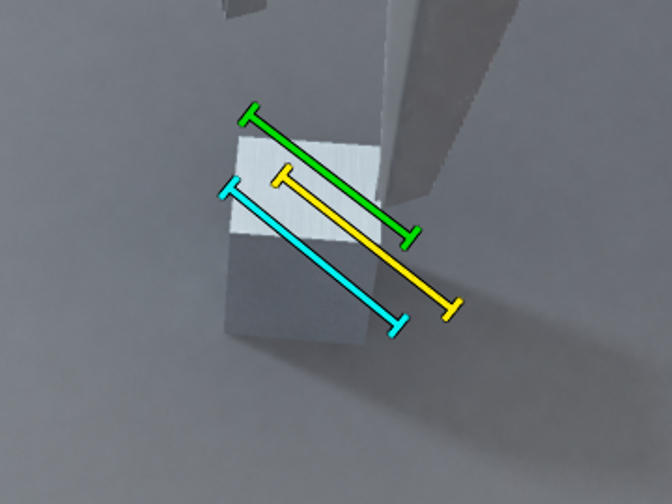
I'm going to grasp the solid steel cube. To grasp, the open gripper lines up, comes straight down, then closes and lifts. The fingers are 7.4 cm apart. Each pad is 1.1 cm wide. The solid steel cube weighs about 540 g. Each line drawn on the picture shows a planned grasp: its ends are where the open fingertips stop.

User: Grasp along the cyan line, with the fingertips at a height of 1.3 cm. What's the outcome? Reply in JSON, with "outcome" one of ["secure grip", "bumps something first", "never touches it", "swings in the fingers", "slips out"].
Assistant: {"outcome": "secure grip"}
